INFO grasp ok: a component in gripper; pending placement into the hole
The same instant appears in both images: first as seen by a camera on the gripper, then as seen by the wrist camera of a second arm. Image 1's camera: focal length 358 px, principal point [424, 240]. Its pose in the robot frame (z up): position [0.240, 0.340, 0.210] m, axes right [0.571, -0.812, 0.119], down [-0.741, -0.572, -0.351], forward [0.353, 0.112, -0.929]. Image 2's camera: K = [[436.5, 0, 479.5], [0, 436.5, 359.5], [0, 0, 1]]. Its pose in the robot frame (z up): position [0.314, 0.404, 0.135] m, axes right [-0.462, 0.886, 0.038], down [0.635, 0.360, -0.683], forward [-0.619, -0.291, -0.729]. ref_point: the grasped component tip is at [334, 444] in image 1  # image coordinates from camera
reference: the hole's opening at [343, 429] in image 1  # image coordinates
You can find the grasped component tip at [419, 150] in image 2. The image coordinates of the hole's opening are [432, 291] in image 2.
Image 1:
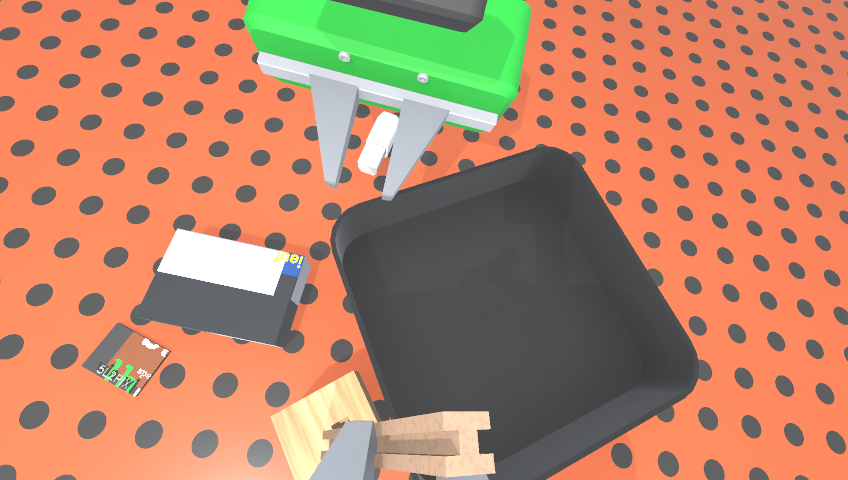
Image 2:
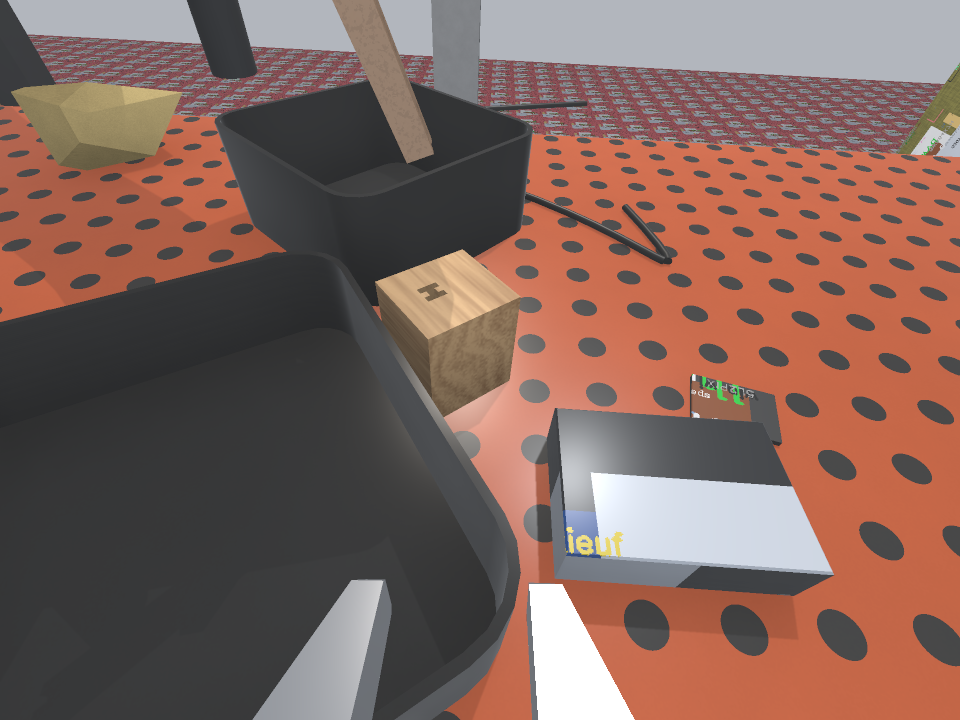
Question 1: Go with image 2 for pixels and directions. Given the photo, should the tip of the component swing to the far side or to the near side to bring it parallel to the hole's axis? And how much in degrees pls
9° to the near side
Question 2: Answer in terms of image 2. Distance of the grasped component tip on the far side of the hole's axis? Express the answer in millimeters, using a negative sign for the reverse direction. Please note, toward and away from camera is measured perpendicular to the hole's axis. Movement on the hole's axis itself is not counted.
-2.1
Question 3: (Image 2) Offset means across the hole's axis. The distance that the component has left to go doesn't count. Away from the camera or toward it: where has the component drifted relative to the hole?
Toward it
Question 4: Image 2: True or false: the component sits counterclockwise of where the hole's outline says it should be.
False.
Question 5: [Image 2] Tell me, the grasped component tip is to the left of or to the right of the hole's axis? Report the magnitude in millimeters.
1.3 mm left
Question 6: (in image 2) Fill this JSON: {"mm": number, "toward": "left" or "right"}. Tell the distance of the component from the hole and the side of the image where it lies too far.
{"mm": 1.3, "toward": "left"}
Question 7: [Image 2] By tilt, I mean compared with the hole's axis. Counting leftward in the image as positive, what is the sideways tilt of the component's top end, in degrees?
19°
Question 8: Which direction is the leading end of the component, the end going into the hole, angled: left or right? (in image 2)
right
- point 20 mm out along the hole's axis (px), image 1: [338, 437]
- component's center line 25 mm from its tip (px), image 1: [359, 444]
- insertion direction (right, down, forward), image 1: [-0.12, 0.35, 0.93]
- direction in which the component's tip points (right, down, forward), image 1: [-0.43, 0.45, 0.78]
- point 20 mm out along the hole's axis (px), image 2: [429, 238]
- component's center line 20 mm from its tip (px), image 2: [384, 67]
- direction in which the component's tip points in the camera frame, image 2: [0.27, 0.51, 0.82]
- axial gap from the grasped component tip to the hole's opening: 46.6 mm
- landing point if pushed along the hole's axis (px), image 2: [428, 295]
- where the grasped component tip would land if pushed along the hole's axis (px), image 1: [347, 424]
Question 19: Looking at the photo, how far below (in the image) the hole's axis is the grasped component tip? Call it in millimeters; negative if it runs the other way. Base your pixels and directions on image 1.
-2.0
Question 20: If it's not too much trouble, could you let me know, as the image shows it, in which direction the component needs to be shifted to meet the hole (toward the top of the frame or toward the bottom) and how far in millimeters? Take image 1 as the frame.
Toward the bottom of the frame, 2.0 mm
